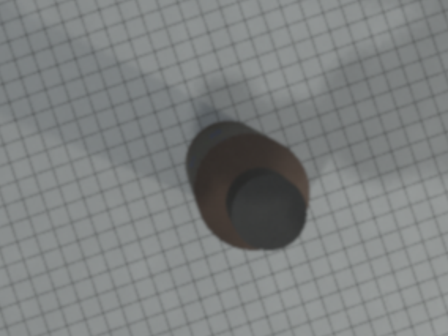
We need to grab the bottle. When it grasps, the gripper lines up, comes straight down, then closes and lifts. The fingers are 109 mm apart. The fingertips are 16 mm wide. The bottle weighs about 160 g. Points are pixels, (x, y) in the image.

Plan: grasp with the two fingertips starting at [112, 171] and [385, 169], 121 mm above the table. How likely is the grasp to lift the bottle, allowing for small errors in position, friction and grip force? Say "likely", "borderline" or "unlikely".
borderline
